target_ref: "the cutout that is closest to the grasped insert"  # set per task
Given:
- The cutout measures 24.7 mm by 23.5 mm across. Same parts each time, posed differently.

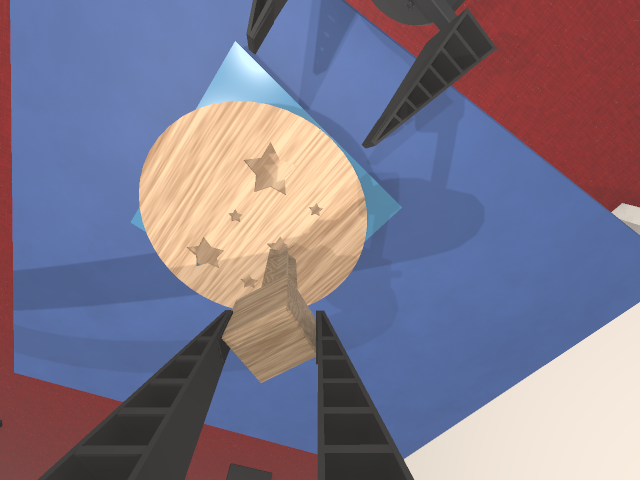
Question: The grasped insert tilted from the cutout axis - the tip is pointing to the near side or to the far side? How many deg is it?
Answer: Far side, 8°
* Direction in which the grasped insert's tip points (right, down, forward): [-0.12, -0.34, 0.93]

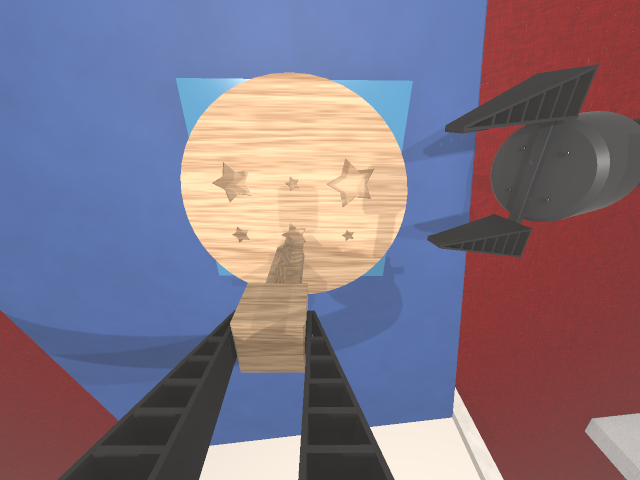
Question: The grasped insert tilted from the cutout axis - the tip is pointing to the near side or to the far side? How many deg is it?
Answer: 0°
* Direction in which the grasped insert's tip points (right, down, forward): [-0.01, -0.44, 0.90]

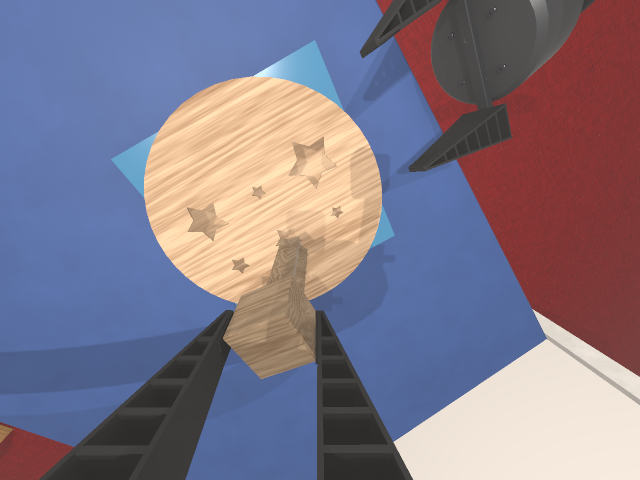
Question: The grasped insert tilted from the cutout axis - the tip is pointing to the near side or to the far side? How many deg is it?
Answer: Near side, 5°
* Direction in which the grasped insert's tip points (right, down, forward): [-0.01, -0.44, 0.90]

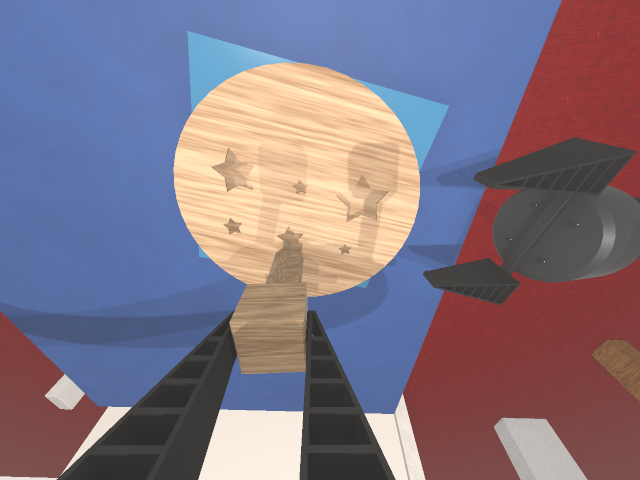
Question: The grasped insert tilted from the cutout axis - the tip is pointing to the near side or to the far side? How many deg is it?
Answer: Far side, 8°
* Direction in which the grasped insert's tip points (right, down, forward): [-0.02, -0.40, 0.91]

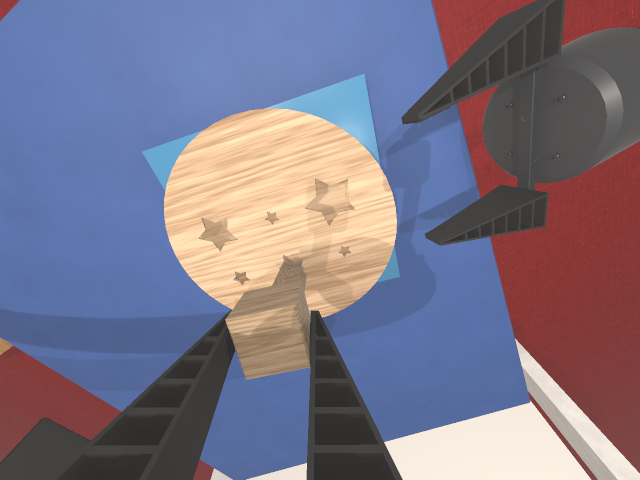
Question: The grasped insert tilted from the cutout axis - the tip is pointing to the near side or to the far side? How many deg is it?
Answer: Far side, 14°
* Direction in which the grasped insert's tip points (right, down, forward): [0.00, -0.22, 0.98]

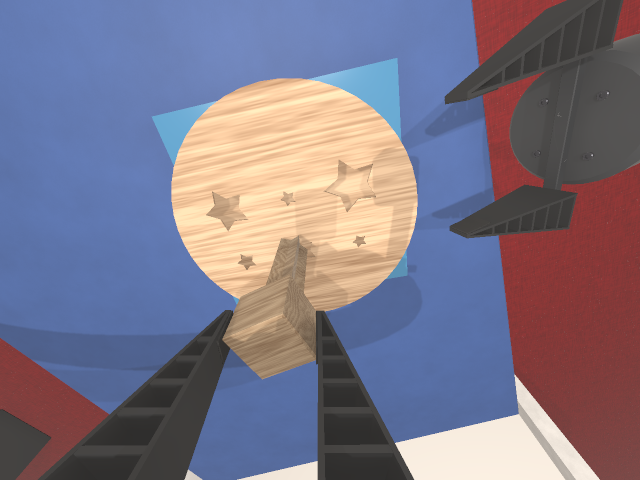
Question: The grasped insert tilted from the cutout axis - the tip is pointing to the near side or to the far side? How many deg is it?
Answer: Near side, 1°
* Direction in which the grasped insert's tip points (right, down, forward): [-0.01, -0.44, 0.90]
